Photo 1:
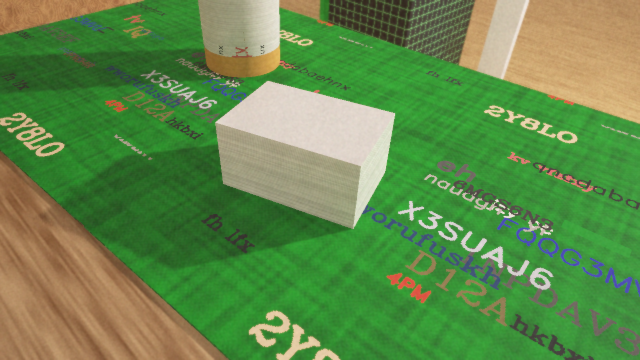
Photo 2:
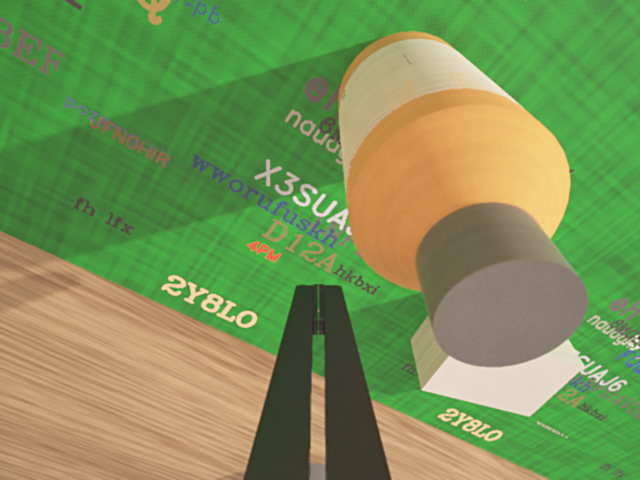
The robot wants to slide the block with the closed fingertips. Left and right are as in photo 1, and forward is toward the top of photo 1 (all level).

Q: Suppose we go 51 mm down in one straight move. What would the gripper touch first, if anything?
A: Nothing
